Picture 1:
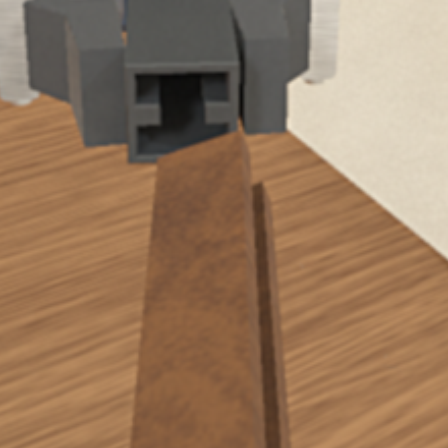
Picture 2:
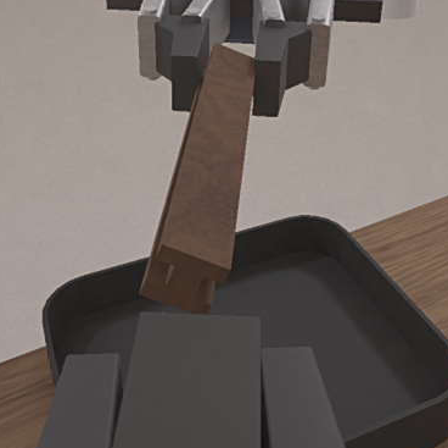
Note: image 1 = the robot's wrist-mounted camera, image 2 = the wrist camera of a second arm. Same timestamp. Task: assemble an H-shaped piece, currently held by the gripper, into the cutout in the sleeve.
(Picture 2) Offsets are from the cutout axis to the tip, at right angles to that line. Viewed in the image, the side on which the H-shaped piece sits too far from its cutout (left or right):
Left
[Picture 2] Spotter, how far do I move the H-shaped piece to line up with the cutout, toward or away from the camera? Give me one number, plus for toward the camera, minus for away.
+2.6 mm
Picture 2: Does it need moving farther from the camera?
No.
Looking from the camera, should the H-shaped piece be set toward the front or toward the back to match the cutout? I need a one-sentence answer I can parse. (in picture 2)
It should be set toward the front.
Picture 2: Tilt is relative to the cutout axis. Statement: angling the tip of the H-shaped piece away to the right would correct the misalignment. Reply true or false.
true
